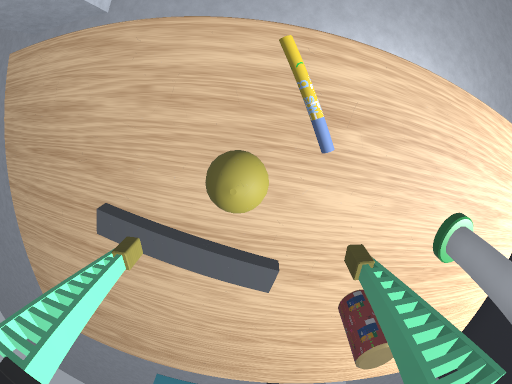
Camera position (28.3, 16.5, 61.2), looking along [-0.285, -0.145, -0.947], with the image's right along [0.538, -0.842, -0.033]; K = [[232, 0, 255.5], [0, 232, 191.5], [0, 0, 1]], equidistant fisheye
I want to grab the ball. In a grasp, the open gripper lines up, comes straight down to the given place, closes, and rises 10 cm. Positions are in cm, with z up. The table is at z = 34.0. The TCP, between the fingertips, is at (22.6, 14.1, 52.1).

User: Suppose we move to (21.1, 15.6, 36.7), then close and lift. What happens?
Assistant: It's held firmly, and lifts cleanly.

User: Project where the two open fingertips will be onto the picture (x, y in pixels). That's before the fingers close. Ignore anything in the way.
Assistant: (190, 176) and (281, 178)
